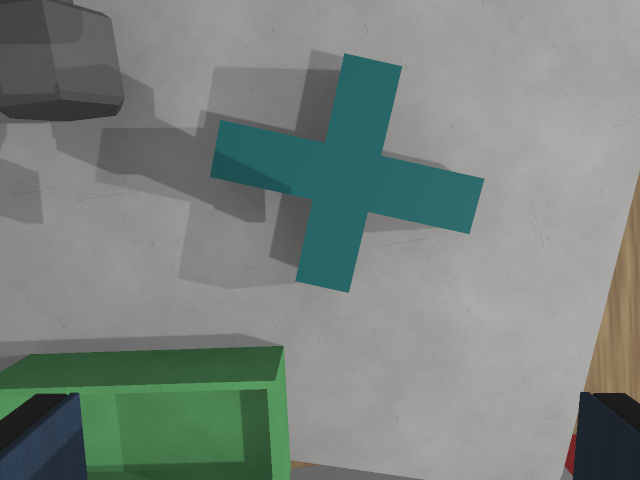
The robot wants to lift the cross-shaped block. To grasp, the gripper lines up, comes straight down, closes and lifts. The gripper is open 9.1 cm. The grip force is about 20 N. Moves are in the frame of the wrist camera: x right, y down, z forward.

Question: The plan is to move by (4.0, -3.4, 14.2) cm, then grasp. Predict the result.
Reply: A finger hits the cross-shaped block on the way in.

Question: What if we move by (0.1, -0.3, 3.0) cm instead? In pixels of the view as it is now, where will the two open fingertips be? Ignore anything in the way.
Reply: (153, 380) and (505, 380)
